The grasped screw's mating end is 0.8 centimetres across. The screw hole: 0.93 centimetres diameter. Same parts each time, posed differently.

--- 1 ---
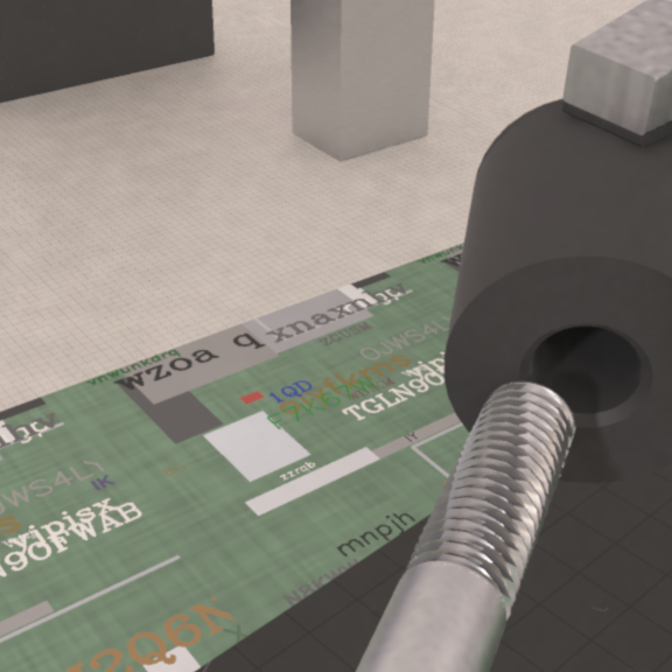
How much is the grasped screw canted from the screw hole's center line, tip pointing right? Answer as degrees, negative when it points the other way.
11

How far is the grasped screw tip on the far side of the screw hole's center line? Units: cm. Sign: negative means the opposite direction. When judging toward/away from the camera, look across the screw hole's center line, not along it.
0.24
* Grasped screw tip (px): [529, 418]
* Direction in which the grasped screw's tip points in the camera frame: [0.33, -0.48, 0.81]

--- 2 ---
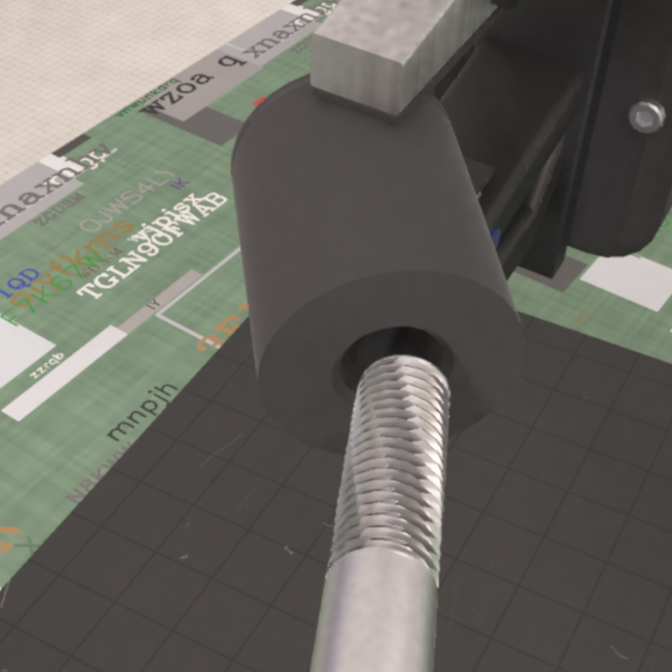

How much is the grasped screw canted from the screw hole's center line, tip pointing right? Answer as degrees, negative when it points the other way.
12

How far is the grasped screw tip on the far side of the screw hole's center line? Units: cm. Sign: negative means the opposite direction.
-0.20
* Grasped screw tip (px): [403, 390]
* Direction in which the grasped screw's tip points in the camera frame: [0.09, -0.54, 0.84]

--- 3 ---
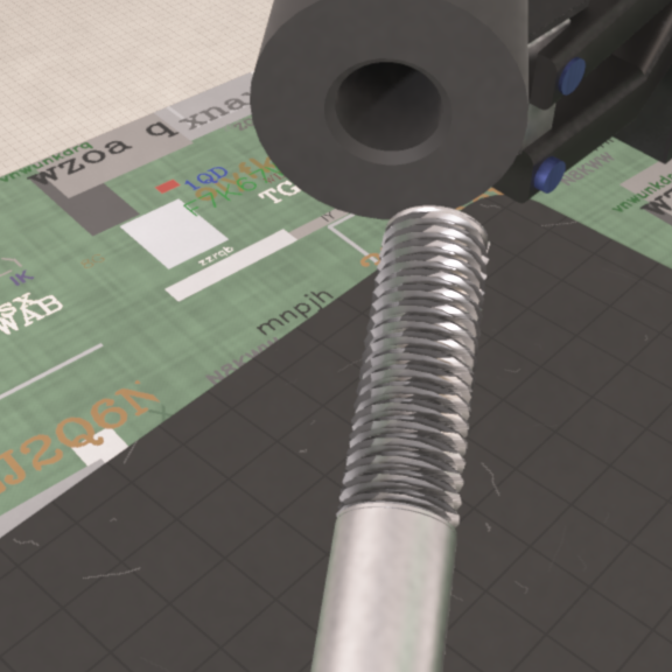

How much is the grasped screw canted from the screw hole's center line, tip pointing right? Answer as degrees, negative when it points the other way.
2

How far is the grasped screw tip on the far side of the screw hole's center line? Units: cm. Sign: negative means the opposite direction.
-0.26
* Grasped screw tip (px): [436, 236]
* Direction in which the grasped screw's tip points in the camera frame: [0.14, -0.84, 0.53]

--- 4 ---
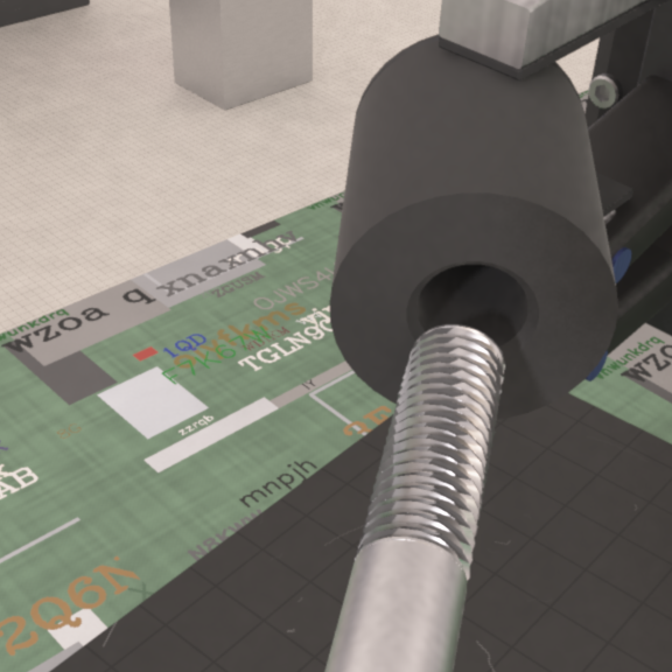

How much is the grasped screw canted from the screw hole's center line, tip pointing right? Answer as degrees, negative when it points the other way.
8

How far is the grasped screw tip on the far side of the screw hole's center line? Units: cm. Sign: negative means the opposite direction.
0.20
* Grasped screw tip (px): [457, 359]
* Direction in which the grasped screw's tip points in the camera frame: [0.19, -0.61, 0.77]

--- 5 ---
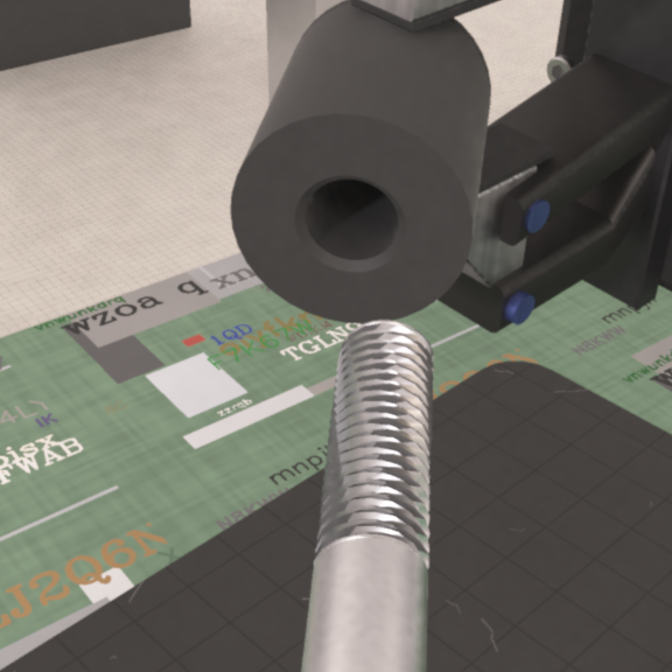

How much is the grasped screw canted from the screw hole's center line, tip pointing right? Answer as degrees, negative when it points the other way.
-5

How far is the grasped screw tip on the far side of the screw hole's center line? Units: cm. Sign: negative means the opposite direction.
-0.20
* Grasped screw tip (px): [386, 355]
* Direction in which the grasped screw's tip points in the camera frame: [0.05, -0.61, 0.79]
